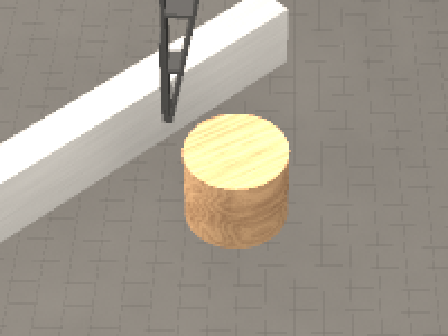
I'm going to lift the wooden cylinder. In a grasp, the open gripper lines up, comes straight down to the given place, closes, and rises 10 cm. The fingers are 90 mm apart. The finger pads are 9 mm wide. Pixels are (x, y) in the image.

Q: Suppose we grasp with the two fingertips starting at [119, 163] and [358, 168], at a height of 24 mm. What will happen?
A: It's held firmly, and lifts cleanly.
